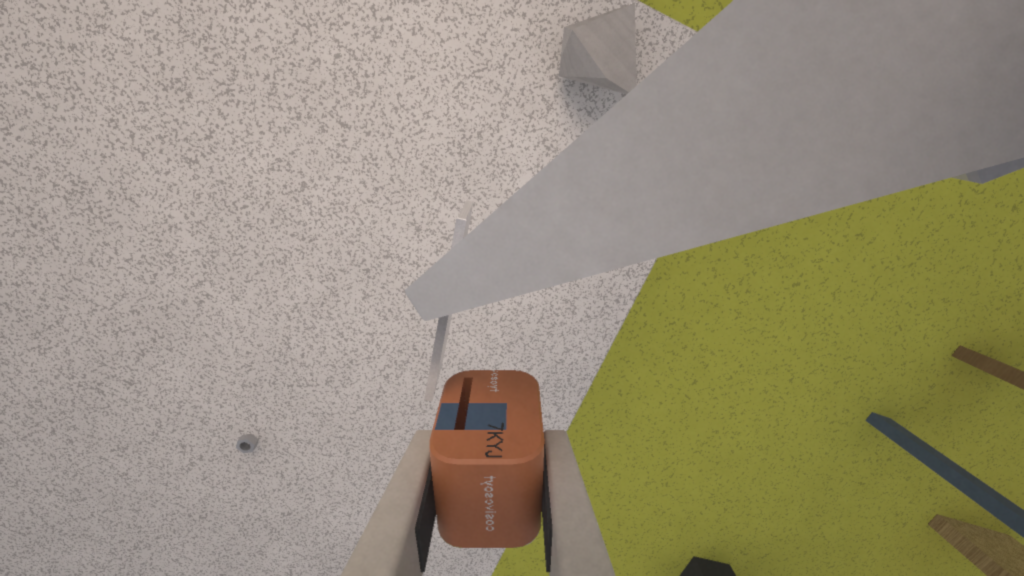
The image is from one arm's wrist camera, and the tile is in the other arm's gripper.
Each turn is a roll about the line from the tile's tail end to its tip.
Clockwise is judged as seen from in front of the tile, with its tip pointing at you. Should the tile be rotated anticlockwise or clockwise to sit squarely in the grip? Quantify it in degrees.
21.7° anticlockwise

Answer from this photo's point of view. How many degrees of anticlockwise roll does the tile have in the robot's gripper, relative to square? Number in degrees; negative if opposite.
21.7

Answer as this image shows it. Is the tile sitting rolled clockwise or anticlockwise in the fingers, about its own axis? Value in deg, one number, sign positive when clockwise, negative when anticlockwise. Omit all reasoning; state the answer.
-21.7

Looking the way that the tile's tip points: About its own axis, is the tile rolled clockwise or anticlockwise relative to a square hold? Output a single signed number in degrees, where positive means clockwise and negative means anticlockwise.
-21.7
